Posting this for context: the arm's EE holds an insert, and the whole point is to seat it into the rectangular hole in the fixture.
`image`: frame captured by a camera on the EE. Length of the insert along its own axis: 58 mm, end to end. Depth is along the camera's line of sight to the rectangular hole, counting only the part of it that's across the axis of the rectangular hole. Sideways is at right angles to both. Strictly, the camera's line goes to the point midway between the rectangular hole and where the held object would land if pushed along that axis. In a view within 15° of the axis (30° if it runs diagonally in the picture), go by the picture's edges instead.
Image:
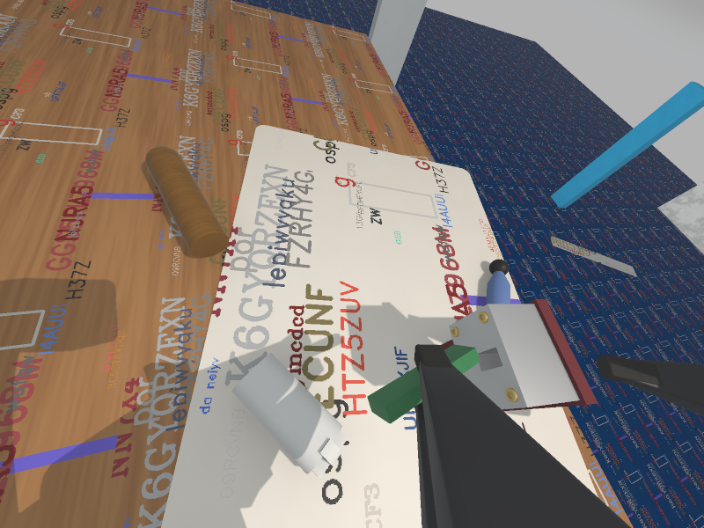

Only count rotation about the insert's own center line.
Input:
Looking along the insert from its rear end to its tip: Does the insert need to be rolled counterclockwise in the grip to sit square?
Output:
no
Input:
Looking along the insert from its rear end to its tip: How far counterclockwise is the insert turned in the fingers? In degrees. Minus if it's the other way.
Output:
+22.4
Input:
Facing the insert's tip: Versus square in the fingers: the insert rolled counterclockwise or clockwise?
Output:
clockwise
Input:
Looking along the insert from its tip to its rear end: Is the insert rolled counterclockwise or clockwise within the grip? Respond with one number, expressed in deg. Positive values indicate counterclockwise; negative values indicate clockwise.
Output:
-22.4
